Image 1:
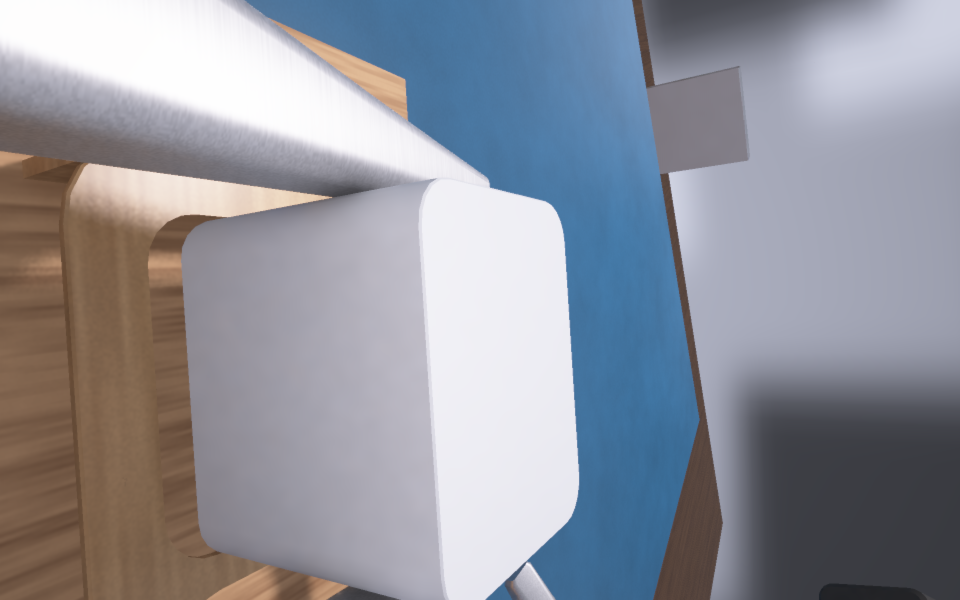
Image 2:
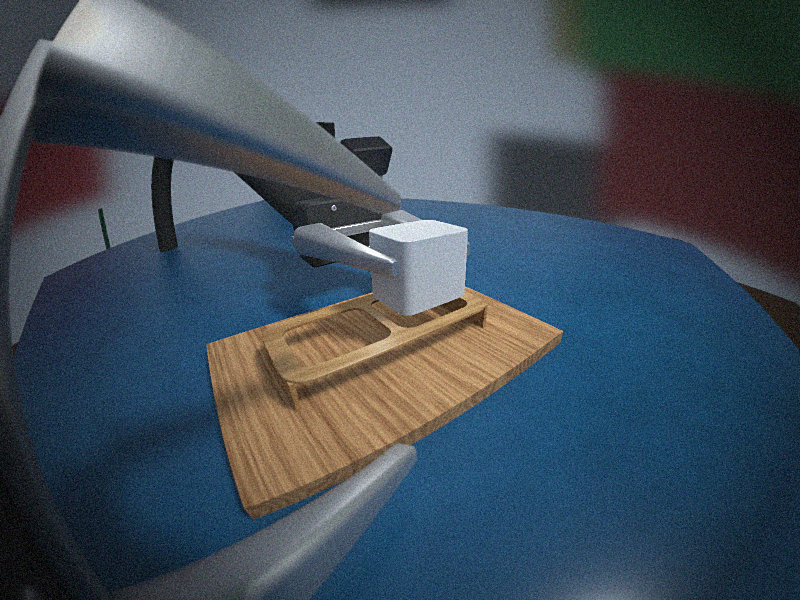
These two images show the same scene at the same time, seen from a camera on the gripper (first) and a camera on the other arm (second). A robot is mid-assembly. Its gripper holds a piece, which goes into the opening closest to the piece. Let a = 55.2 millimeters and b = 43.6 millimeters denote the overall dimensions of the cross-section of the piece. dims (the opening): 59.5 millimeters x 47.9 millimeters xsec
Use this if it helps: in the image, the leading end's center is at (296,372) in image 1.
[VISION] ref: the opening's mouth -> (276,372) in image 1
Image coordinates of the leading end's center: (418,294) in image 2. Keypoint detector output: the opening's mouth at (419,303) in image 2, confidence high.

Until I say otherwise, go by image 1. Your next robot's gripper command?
It's lined up and straight, so push it straight in.
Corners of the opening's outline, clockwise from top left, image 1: (144,209), (351,228), (368,485), (168,577)
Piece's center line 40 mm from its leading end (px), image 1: (476,375)
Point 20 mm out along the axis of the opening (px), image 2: (419,277)
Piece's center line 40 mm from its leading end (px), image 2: (418,239)
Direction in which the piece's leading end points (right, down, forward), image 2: [0.03, 0.90, 0.44]
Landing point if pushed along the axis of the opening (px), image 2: (418,302)
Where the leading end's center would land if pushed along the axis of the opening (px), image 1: (272,371)
